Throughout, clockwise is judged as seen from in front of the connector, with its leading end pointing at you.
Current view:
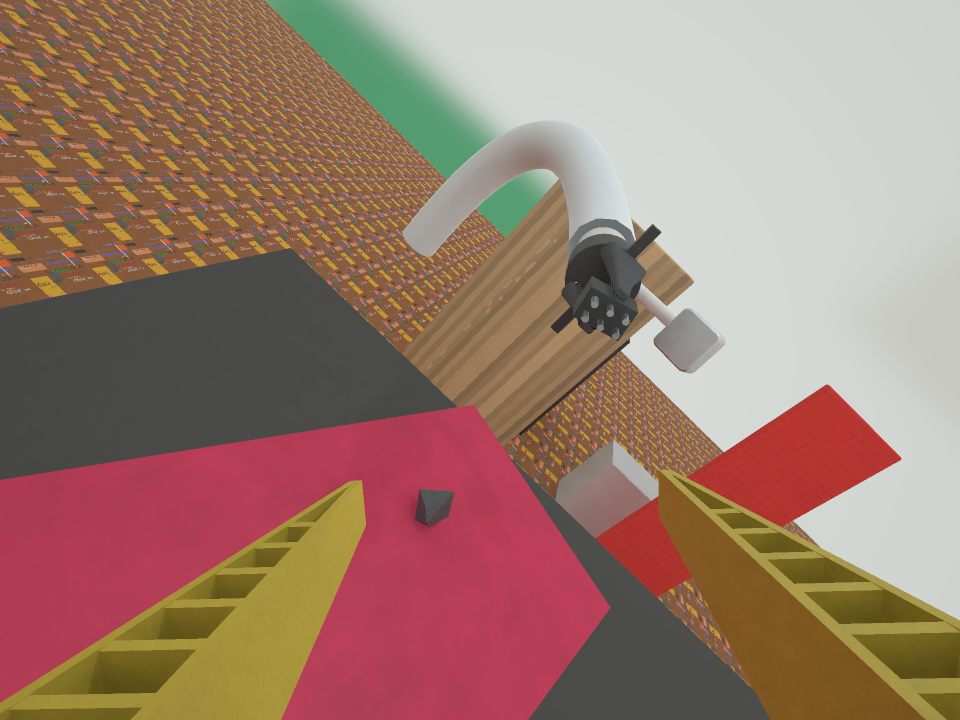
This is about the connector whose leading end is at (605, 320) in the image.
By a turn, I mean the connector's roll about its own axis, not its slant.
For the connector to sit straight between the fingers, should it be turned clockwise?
yes
